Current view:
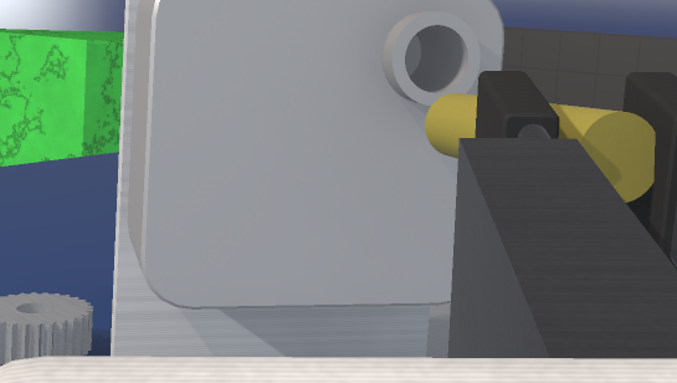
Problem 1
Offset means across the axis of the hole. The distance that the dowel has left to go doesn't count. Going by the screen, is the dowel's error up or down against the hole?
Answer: The error is down on the screen.
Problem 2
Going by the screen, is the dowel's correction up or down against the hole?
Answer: The correction is up on the screen.
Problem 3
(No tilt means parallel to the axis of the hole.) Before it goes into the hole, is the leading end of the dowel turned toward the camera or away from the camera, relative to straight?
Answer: away
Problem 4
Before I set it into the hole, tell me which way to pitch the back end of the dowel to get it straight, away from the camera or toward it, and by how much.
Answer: Away from the camera by 3°
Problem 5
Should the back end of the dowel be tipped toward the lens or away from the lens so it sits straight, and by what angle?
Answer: Away from the lens, 3°
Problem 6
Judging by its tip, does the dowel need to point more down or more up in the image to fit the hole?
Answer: up
